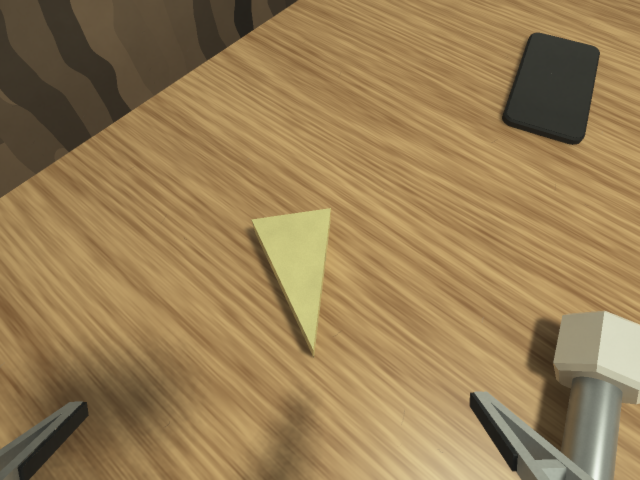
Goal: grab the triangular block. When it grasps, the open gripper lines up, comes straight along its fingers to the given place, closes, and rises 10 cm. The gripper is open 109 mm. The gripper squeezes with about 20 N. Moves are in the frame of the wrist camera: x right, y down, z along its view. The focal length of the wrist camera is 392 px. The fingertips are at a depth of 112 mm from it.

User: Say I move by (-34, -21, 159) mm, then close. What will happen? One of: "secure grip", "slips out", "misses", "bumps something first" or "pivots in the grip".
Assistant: secure grip
